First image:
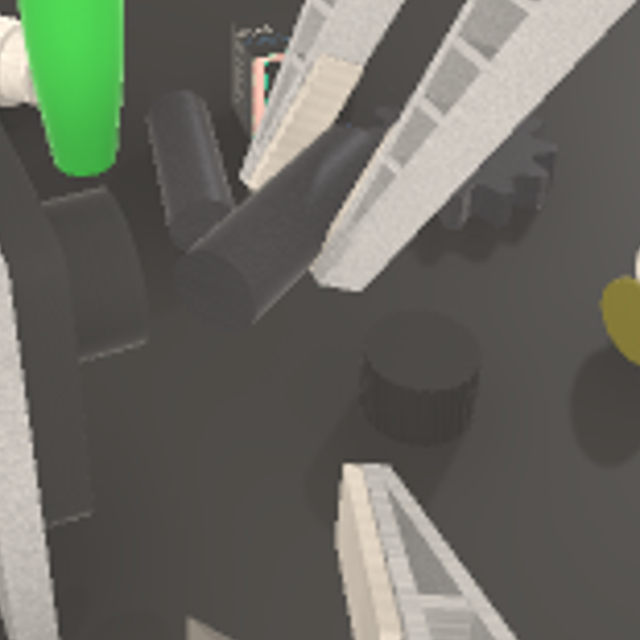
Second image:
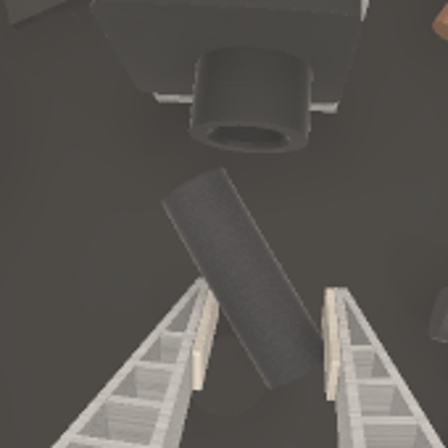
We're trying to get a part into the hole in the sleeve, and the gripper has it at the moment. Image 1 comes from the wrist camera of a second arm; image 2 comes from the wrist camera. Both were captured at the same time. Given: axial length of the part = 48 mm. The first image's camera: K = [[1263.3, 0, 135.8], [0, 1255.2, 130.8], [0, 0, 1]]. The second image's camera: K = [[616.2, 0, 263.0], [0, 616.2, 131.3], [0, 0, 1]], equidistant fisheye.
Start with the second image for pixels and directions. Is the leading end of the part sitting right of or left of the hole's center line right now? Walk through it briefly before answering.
Tip at (192,186), hole at (248,138)
Gap along the axis ≈ 12.0 mm
Pushed straight in, it lands at (198,135)
Its miss has a component of 50.5 px left
Scale that way ≈ 4.32 px/mm
Offset = 50.5 / 4.32 = 11.7 mm
Answer: Left

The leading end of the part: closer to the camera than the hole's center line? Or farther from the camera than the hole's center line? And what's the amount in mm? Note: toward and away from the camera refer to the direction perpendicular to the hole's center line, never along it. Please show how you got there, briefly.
The second image: tip at (192,186), hole at (248,138)
The first image: tip at (213,293), hole at (121,265)
Let g be the gap along the axis, d the offset away from the second image's camera, and s the offset to the right in the second image
s ≈ -11.7 mm
In the second image it looks 12.0 mm out along the axis: 0.96 g + 0.26 d + 0.01 s = 12.0
In the first image it looks 8.3 mm across the axis (down is positive): 0.82 d - 0.57 s = 8.3
Solving: g = 12.1 mm, d = 2.0 mm
Answer: 2.0 mm farther

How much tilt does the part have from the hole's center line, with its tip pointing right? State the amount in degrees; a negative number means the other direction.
-34
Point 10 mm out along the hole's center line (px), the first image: (176,251)
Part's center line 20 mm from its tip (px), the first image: (276,234)
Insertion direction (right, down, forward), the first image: [-0.94, 0.22, -0.25]
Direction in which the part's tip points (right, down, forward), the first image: [-0.59, 0.43, -0.68]
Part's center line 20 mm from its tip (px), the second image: (236,262)
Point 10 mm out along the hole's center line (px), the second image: (245,180)
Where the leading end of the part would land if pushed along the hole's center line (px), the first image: (145,311)

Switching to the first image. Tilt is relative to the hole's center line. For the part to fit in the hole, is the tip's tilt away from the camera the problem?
No

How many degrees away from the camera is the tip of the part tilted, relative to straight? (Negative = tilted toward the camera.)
-29°
